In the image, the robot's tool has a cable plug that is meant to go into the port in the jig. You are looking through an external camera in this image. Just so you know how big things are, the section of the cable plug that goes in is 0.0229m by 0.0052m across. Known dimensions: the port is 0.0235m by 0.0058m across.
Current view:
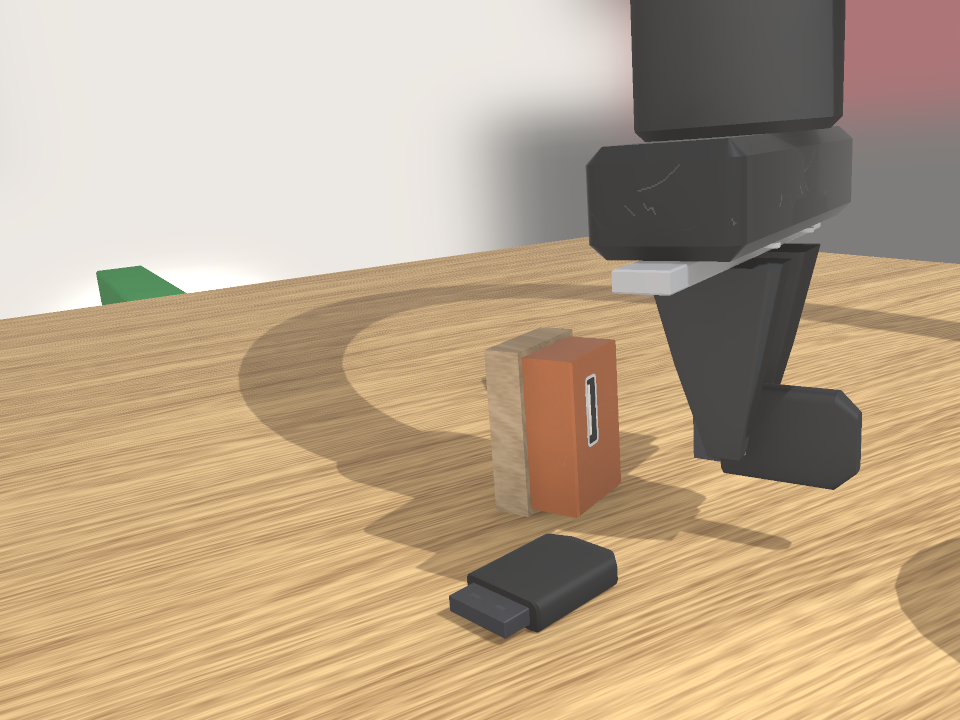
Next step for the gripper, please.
It's lined up and straight, so guide it straight in.
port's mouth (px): [591, 410]
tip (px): [695, 422]
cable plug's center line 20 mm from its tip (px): [757, 430]
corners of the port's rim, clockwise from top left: [586, 380], [594, 376], [597, 439], [589, 444]
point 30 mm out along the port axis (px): [672, 420]
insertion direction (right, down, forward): [-0.82, -0.08, 0.57]
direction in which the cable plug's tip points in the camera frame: [-0.82, -0.08, 0.57]
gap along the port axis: 38 mm
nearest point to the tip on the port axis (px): [696, 423]
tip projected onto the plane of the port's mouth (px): [591, 409]
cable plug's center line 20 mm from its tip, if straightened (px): [757, 430]
